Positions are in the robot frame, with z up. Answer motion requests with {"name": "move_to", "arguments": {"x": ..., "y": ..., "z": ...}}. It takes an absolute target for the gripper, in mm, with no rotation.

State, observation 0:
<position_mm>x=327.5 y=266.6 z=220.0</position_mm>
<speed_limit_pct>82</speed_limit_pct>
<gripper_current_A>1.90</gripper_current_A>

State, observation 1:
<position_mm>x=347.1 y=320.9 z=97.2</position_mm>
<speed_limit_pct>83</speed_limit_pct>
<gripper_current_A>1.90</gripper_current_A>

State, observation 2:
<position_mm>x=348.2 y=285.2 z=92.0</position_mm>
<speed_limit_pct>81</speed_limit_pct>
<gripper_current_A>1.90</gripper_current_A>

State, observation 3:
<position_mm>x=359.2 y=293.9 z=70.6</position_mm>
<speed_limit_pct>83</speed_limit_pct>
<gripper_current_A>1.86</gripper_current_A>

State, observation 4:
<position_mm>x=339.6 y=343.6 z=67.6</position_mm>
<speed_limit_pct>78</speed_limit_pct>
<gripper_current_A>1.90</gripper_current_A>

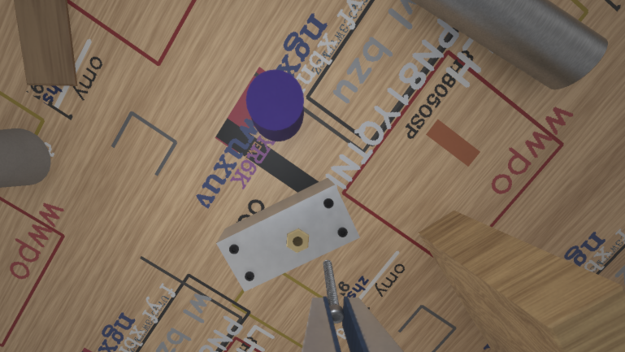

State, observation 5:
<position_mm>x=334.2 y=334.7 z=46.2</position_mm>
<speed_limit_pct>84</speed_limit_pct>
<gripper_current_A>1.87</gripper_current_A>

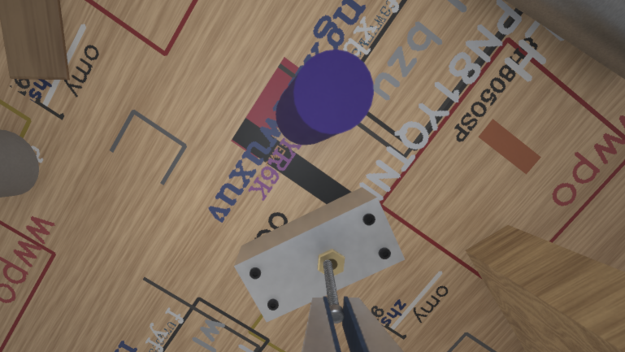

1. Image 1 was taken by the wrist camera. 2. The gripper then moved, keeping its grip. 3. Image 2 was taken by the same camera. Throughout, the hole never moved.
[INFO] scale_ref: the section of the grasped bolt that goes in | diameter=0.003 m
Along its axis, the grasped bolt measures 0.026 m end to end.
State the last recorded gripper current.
1.87 A
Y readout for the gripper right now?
334.7 mm
